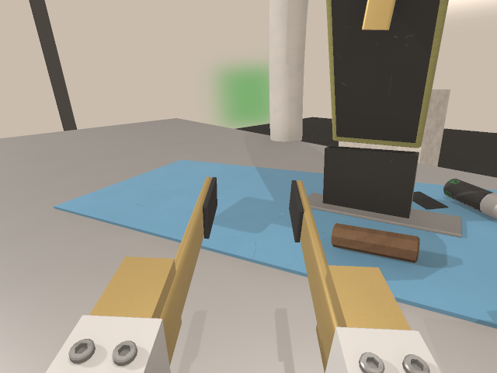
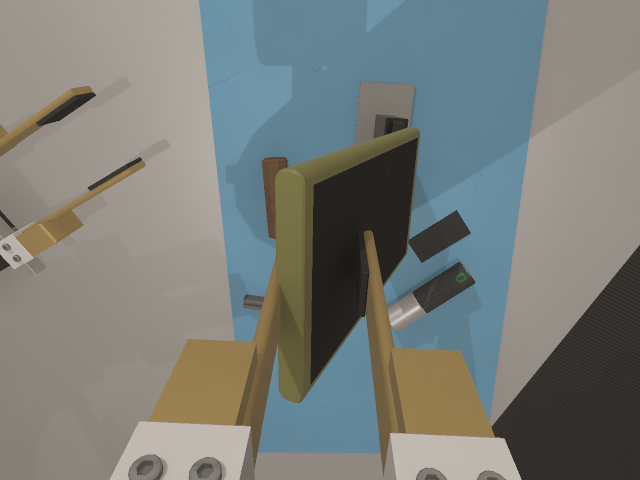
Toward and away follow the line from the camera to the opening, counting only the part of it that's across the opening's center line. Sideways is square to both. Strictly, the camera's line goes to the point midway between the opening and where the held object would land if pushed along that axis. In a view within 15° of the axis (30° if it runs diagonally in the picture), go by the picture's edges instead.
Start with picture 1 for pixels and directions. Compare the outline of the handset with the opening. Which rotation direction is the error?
Counterclockwise
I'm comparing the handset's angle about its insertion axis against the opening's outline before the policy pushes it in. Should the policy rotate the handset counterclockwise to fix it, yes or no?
No.
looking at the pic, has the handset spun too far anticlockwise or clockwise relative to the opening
anticlockwise
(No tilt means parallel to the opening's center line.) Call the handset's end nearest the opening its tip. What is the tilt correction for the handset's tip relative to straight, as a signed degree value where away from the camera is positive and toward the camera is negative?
-24°
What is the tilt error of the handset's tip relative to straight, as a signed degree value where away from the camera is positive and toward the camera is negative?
+24°
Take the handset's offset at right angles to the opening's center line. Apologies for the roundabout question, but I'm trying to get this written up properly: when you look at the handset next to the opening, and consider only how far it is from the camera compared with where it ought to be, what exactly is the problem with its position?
It's too far from the camera
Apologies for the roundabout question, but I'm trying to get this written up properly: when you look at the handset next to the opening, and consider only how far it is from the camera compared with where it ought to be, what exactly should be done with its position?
Move it closer to the camera
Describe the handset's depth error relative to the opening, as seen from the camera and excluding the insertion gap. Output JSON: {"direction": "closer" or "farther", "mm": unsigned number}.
{"direction": "farther", "mm": 7.9}
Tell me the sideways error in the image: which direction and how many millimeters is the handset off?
Right, 3.5 mm
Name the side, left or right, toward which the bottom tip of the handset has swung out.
right
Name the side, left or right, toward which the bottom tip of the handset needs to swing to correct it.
left
